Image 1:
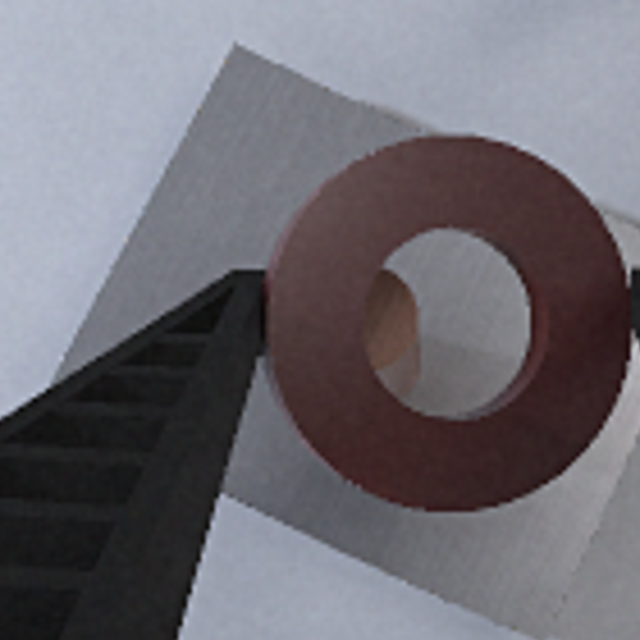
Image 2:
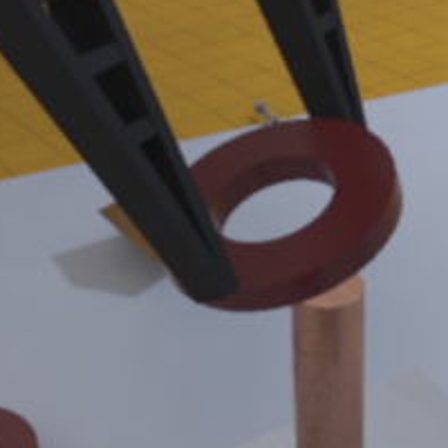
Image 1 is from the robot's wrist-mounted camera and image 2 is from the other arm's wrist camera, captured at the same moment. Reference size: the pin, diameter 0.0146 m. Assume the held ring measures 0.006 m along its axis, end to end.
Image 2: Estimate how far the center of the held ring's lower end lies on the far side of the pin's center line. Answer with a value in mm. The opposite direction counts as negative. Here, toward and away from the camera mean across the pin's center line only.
-7.0
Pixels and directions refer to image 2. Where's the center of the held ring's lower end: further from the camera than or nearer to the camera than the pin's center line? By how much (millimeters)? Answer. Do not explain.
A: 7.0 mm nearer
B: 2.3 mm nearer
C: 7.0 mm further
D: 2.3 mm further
A
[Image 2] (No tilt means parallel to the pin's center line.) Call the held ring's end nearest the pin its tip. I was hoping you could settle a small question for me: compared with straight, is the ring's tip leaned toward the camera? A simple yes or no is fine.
No
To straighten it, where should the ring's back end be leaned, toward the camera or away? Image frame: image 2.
It should be leaned away from the camera.
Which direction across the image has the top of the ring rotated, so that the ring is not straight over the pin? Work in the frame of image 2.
Left
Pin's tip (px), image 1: (362, 317)
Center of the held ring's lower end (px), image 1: (442, 323)
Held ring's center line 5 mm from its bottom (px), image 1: (455, 323)
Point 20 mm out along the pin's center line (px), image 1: (356, 294)
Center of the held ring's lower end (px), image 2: (282, 222)
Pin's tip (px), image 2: (327, 286)
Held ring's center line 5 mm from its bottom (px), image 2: (273, 200)
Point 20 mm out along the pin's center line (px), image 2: (326, 194)
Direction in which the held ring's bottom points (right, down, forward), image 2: [0.23, 0.67, 0.70]
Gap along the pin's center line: 18.3 mm
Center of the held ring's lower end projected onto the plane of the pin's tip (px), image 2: (285, 307)
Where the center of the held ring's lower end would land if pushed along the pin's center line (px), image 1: (440, 341)
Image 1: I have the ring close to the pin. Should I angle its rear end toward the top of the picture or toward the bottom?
Top
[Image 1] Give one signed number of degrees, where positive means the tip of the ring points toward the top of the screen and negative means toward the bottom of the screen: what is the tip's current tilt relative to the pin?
8
